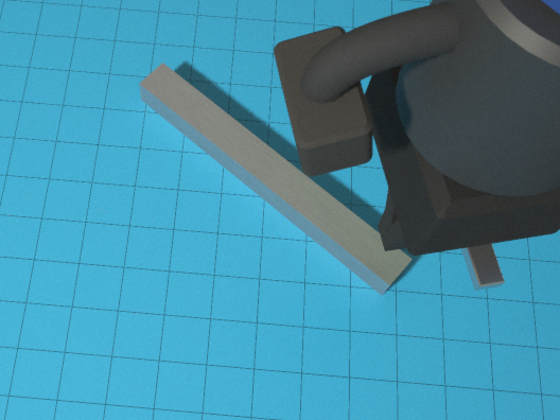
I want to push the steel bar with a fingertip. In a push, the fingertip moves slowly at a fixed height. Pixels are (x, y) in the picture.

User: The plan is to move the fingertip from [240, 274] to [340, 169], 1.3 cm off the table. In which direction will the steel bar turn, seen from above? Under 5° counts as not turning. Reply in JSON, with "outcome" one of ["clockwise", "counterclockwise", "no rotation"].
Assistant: {"outcome": "counterclockwise"}
